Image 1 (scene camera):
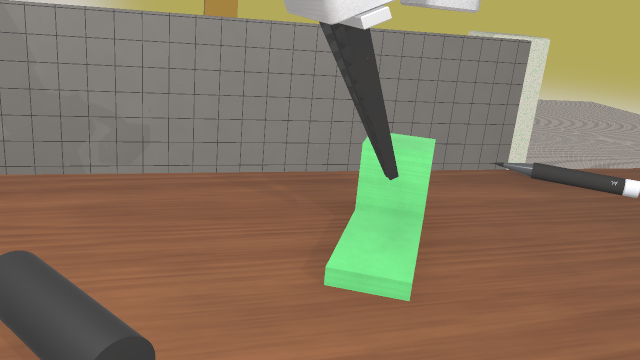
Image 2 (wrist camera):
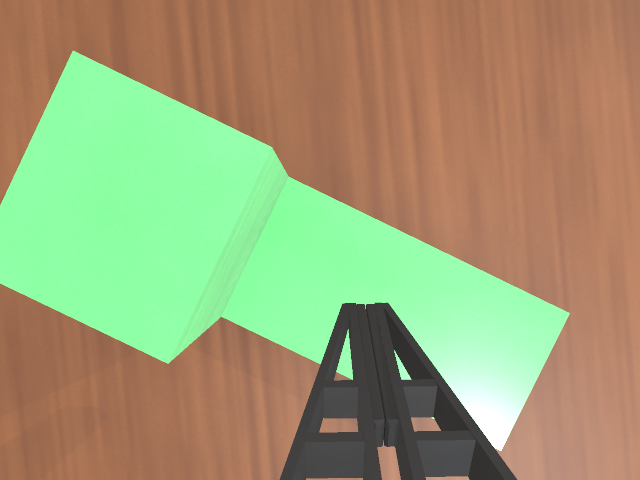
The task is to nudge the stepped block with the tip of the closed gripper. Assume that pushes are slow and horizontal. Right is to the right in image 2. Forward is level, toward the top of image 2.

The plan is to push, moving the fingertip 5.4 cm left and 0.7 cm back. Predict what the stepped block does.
It slides, and turns clockwise by about 20° (seen from above).
